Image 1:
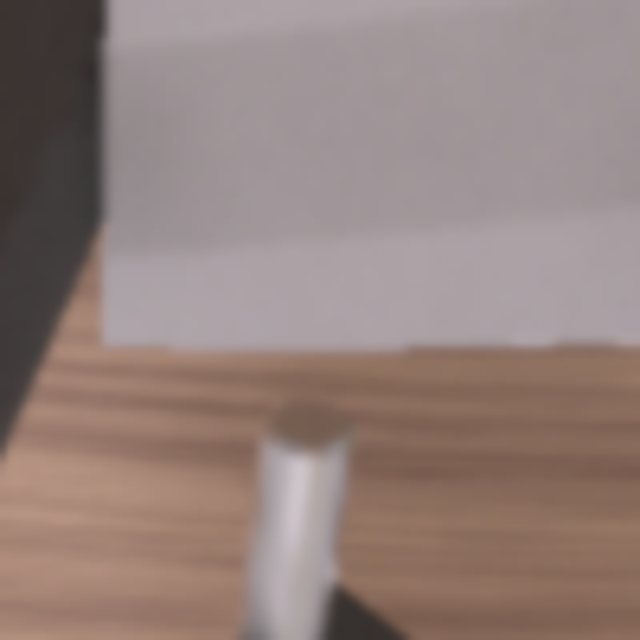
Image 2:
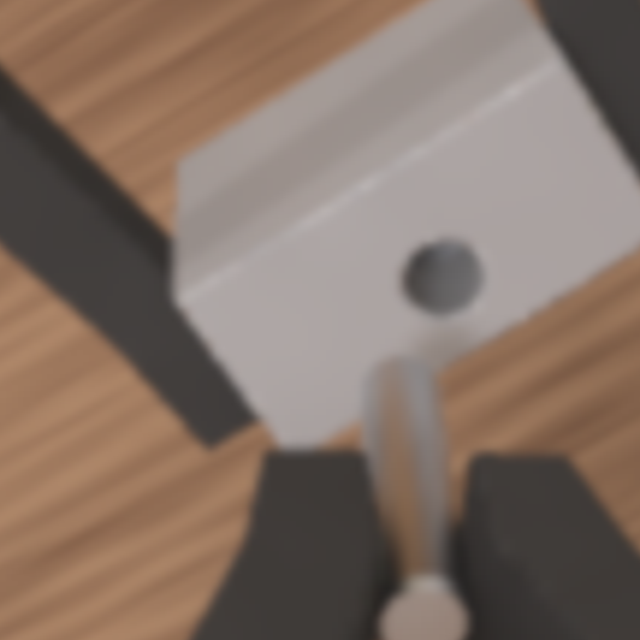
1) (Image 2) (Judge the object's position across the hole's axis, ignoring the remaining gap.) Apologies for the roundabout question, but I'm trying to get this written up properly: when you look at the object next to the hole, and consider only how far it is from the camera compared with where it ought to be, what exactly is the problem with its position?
It's too far from the camera

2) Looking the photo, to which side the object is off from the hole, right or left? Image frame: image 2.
Left

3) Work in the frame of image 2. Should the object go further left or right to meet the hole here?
right

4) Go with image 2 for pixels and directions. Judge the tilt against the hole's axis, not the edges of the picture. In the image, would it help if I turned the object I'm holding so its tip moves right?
No
